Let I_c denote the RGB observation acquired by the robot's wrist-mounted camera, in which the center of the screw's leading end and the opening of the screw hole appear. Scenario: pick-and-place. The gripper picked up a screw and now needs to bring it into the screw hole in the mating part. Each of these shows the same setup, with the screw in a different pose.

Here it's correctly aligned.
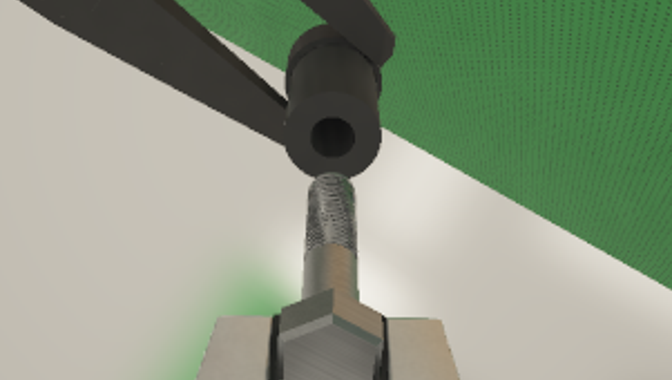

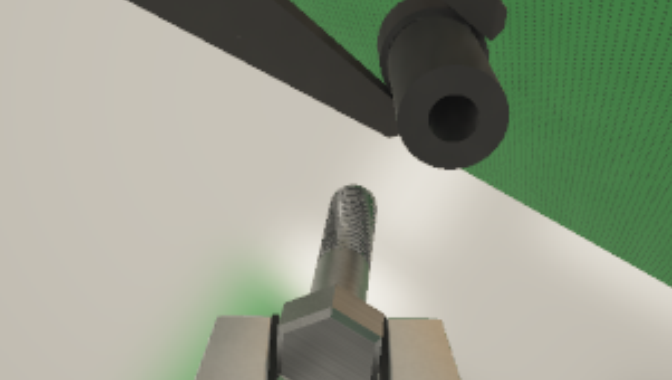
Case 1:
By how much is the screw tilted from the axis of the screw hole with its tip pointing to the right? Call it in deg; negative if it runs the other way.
4
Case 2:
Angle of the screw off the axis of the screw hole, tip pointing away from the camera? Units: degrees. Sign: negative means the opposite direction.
5

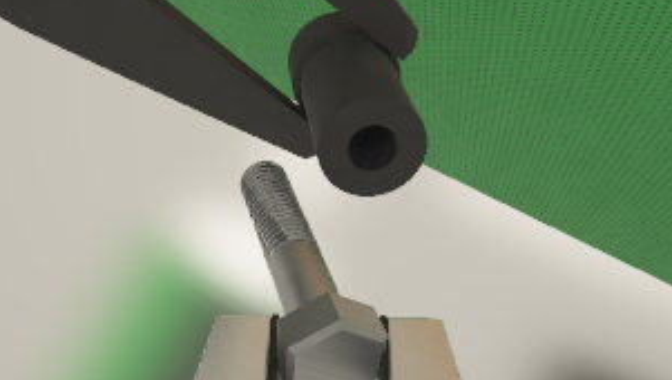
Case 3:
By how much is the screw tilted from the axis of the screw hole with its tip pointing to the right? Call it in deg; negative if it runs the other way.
-7
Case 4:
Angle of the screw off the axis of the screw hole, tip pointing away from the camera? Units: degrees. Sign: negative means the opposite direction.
-4

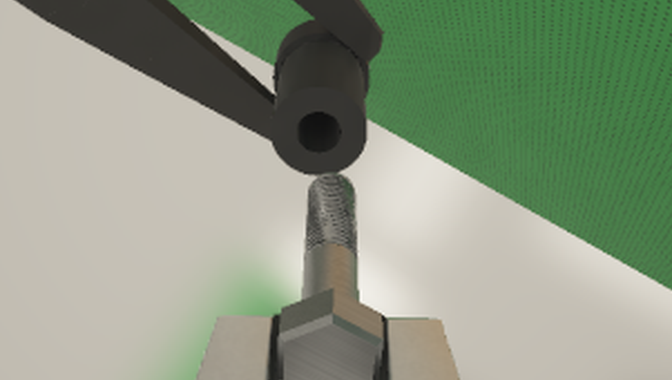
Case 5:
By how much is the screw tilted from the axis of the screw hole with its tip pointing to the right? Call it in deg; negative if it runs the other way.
0
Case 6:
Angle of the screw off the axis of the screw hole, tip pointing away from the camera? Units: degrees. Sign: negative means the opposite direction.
0

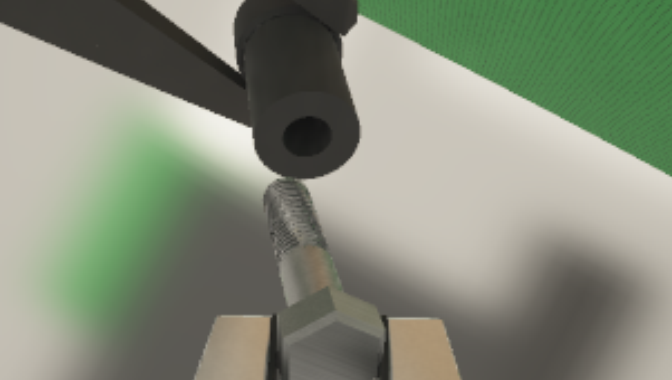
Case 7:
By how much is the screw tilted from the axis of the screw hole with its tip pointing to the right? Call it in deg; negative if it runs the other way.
-4
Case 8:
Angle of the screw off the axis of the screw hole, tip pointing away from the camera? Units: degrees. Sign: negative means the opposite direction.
12

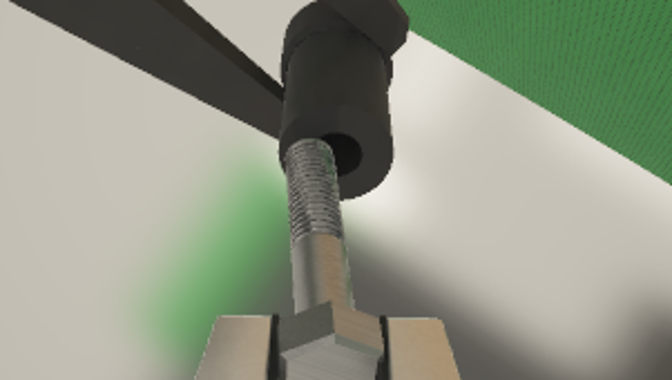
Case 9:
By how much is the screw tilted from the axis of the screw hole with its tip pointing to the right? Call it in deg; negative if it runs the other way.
-5
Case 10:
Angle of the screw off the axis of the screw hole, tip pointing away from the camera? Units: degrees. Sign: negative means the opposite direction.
-4

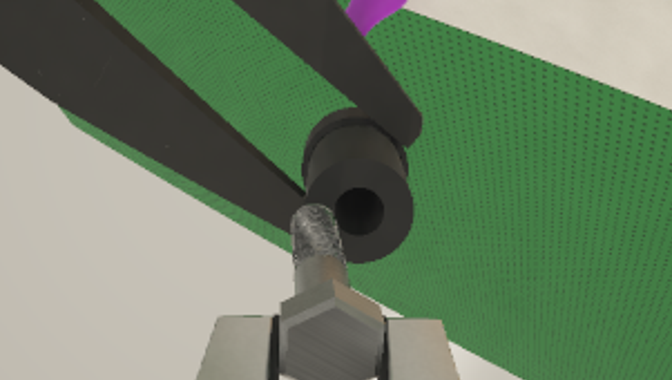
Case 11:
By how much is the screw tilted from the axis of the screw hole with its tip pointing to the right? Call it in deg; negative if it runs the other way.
-4
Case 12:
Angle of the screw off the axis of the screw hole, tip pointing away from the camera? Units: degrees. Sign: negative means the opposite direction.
-3

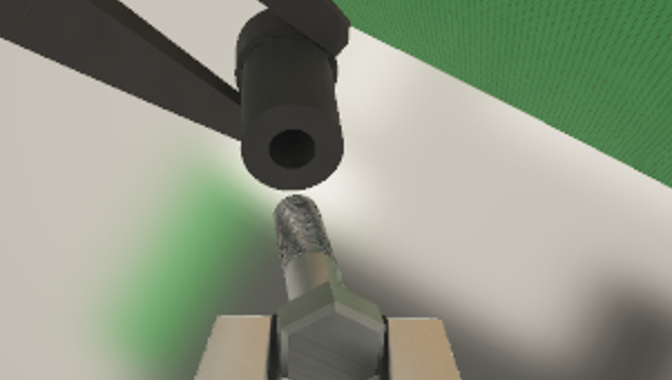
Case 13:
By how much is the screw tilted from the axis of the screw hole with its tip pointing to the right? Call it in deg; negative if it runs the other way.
-4
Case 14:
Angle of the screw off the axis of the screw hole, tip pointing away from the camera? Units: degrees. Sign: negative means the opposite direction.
15
